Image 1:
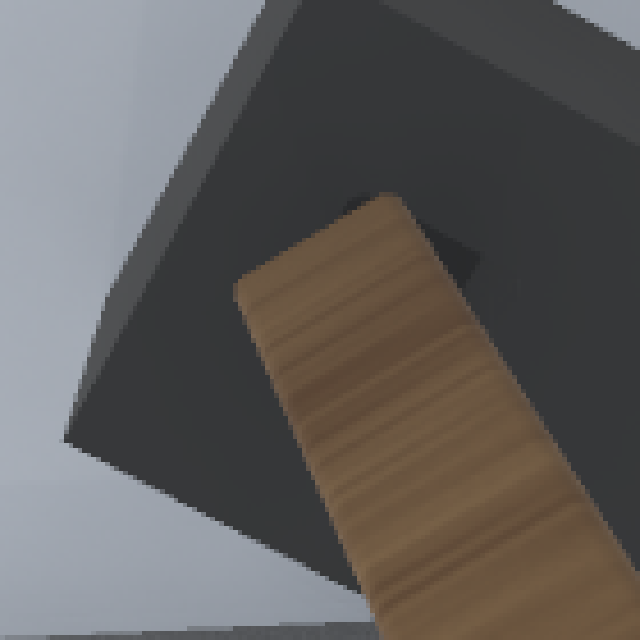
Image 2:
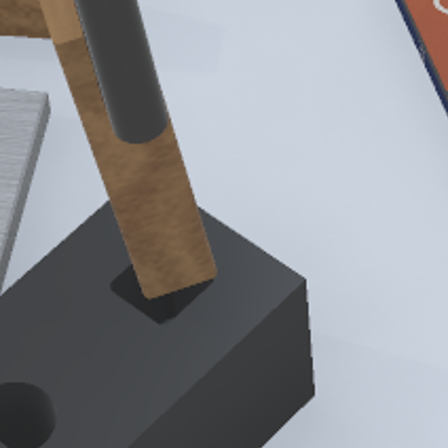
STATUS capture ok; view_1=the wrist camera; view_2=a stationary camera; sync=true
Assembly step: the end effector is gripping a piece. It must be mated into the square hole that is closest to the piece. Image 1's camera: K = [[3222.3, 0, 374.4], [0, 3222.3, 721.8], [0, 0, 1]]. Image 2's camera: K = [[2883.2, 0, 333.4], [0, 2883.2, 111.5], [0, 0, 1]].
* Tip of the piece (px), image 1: (357, 314)
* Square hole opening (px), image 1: (394, 316)
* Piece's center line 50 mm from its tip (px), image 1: (494, 574)
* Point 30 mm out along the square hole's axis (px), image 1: (391, 447)
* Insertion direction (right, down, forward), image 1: [0.01, -0.41, 0.91]
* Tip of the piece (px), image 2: (171, 256)
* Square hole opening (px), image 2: (161, 282)
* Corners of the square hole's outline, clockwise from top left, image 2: (105, 286), (160, 238), (217, 277), (163, 327)
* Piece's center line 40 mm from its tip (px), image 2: (137, 152)
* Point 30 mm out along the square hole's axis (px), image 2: (147, 182)
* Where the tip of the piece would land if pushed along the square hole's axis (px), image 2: (173, 271)
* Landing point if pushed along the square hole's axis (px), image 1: (358, 295)
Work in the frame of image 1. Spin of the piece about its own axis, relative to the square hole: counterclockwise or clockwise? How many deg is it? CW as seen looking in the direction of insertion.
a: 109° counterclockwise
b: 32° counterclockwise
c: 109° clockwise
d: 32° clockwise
d
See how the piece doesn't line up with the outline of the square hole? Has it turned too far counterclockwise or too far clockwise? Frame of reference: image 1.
clockwise
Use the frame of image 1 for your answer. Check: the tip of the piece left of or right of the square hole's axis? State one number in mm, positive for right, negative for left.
-3
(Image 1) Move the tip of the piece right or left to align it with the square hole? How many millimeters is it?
Right, 3 mm
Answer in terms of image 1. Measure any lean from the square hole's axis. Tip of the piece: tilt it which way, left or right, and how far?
11° to the right
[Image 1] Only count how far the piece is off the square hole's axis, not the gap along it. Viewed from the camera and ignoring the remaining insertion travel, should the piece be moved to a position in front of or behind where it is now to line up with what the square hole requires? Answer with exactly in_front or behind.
behind
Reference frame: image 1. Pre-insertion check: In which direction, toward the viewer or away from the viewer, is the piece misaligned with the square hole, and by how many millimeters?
Toward the viewer, 1 mm
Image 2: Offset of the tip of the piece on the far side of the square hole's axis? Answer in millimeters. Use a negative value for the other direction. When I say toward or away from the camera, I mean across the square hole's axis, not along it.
+2
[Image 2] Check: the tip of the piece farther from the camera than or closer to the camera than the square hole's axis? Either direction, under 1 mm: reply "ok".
Farther
